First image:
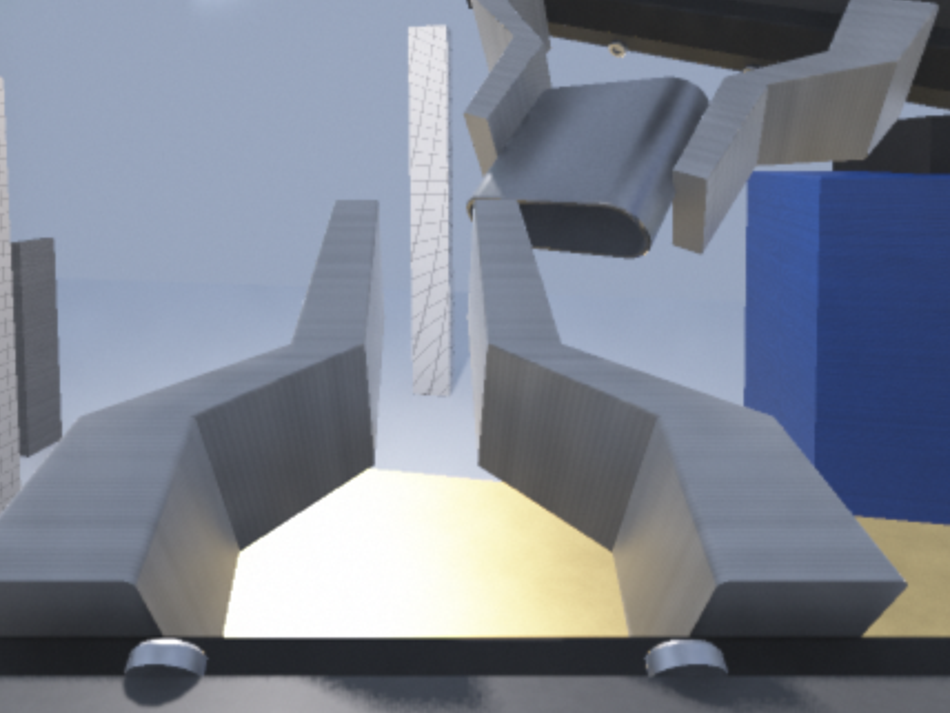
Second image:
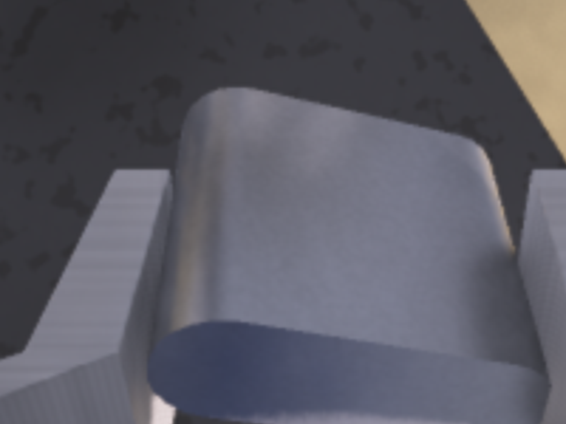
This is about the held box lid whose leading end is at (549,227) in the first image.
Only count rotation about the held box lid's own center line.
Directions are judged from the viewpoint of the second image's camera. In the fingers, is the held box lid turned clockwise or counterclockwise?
clockwise
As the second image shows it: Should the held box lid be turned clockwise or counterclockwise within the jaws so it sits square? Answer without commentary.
counterclockwise
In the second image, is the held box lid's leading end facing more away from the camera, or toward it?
away
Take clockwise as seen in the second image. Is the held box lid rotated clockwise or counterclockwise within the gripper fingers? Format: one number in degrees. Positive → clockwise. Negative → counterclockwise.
18
